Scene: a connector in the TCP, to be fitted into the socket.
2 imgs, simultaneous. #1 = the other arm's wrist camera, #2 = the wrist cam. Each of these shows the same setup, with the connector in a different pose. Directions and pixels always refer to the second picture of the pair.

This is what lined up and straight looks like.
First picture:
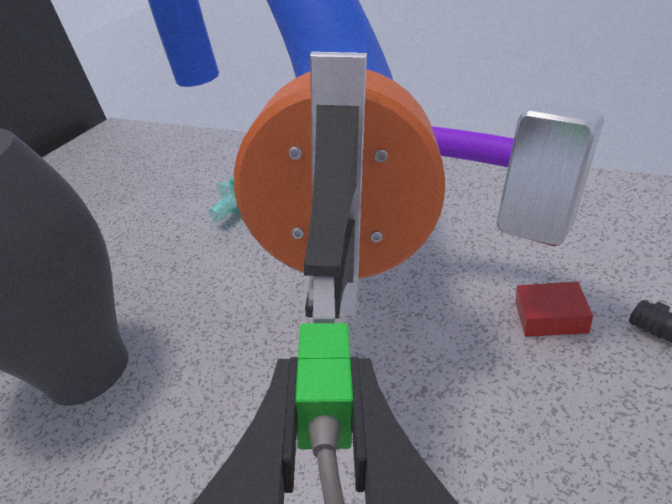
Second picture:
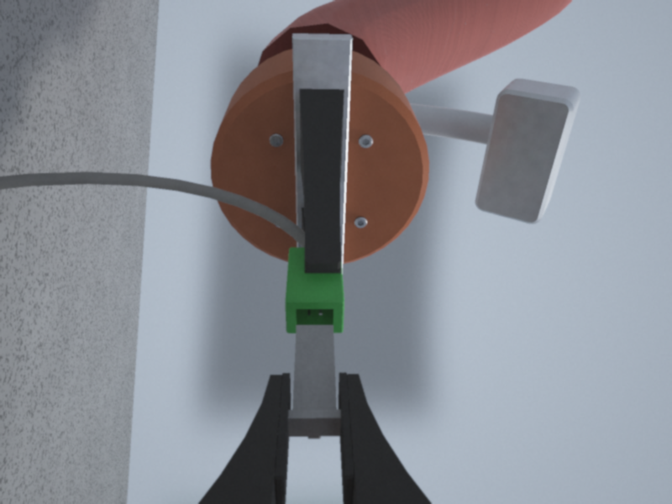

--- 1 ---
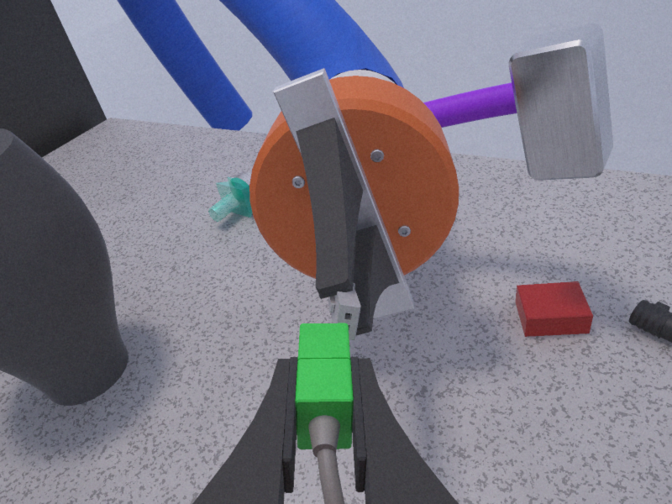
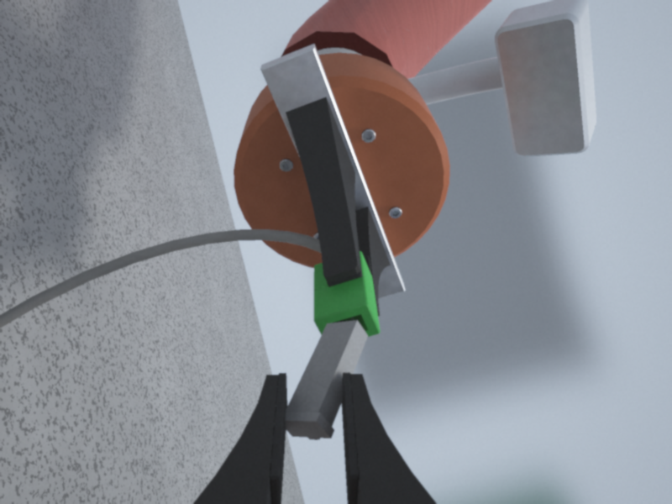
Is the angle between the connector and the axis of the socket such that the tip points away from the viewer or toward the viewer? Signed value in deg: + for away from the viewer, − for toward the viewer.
-8
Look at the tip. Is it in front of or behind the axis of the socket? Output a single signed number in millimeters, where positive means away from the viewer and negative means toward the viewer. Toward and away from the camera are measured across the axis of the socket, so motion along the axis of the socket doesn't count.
-6.2
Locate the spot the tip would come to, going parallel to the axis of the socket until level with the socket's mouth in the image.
(346, 309)
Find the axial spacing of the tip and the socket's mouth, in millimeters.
7.0 mm

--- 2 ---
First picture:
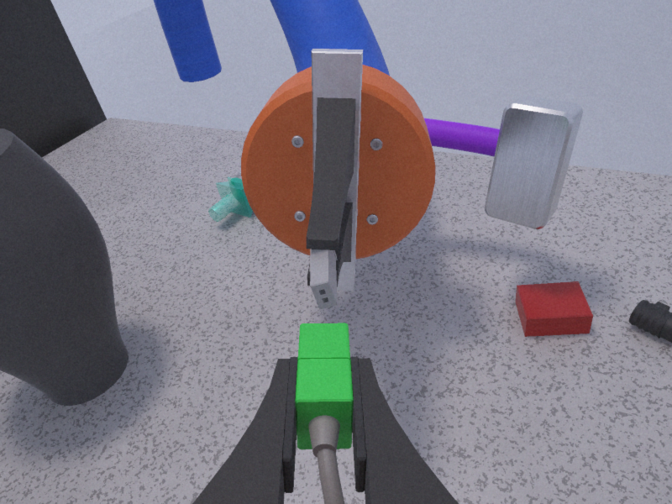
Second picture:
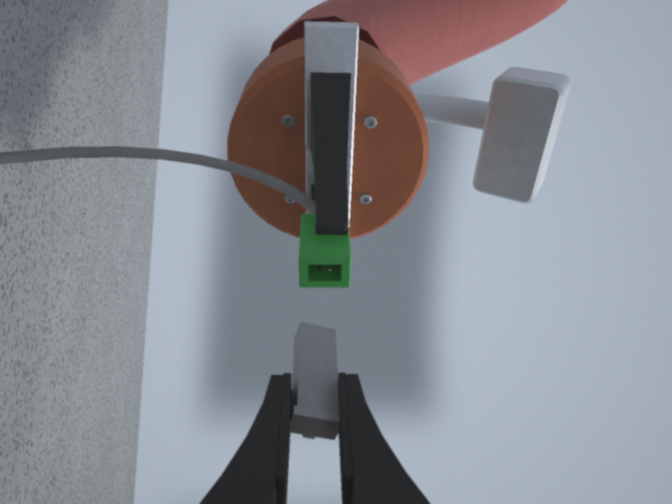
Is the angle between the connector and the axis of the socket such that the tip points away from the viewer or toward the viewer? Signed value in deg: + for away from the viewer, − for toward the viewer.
0
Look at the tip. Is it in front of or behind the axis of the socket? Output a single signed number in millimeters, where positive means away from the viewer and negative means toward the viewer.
0.0
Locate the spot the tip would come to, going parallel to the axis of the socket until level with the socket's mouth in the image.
(315, 273)
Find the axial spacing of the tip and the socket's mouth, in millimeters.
24.2 mm

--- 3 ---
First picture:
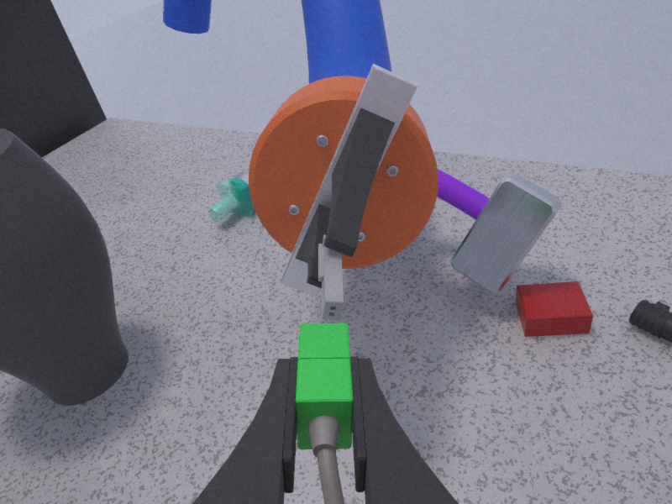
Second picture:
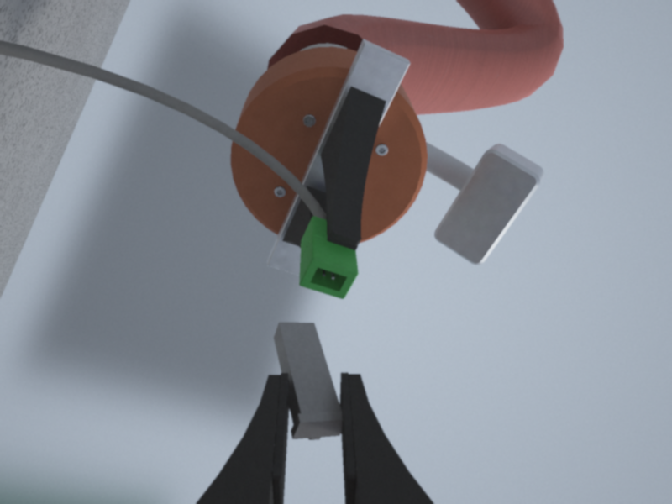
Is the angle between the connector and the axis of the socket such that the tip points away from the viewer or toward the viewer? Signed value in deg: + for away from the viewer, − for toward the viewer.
-6
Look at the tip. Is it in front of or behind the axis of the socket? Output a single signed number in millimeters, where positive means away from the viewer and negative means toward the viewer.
-6.4
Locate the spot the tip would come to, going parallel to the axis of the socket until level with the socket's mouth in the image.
(297, 262)
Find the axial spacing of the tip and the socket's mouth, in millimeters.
27.8 mm

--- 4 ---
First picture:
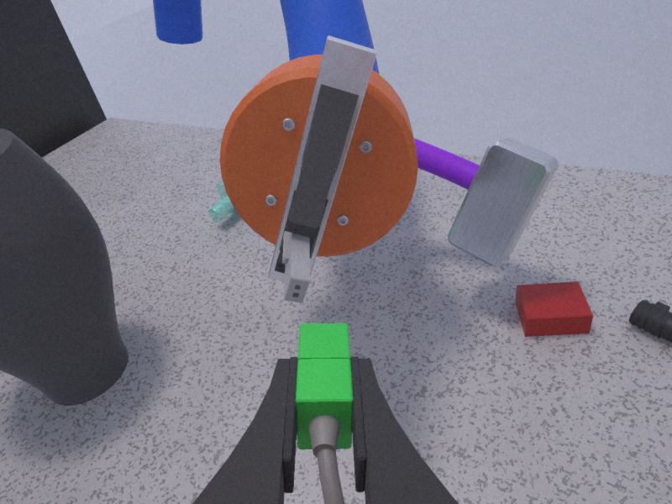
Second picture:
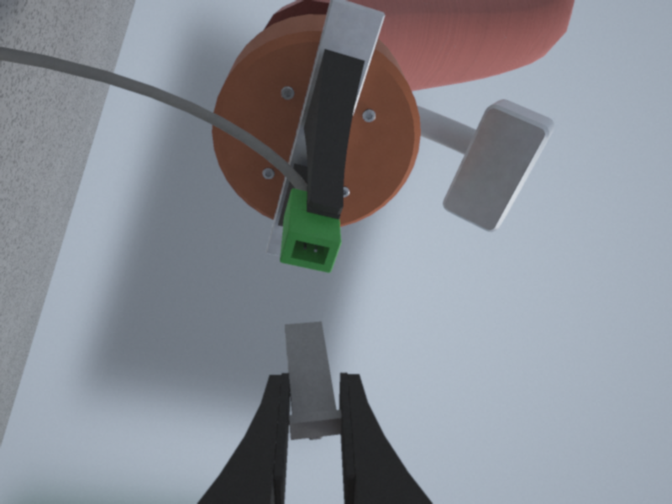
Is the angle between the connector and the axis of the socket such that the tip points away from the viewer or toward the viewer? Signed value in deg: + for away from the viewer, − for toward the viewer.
-3
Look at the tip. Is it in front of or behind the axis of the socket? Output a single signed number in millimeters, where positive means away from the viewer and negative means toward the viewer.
7.5
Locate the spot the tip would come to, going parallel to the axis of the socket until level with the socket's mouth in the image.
(304, 274)
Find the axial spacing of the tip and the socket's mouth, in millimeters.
22.4 mm

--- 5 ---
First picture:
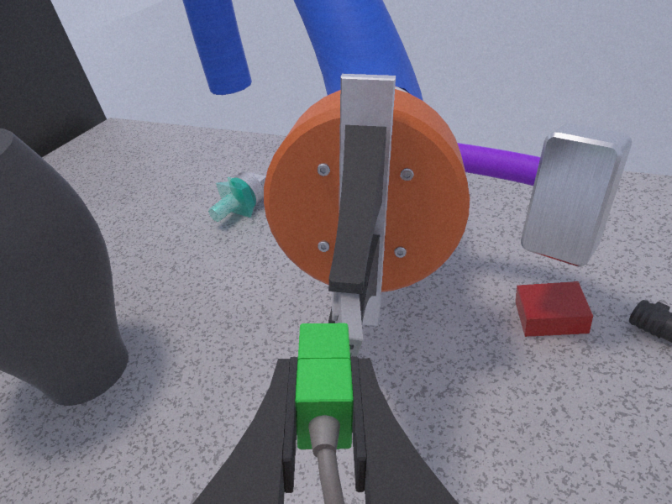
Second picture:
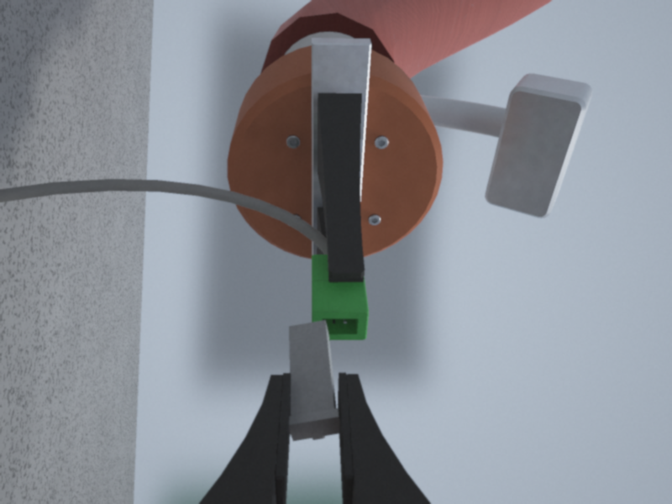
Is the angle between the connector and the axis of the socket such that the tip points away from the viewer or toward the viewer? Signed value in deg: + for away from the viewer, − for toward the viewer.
0
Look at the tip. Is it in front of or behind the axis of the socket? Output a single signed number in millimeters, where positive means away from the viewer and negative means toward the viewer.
-6.9
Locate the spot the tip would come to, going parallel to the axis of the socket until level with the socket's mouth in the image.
(309, 309)
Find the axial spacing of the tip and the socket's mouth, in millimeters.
7.2 mm
